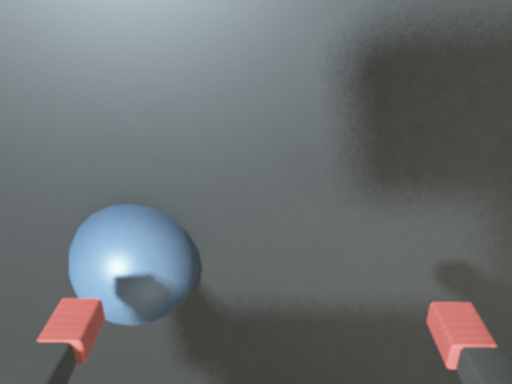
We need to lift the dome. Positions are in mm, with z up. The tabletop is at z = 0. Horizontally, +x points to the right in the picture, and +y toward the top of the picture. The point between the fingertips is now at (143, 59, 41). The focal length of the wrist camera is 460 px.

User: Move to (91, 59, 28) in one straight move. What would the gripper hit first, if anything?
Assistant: Nothing
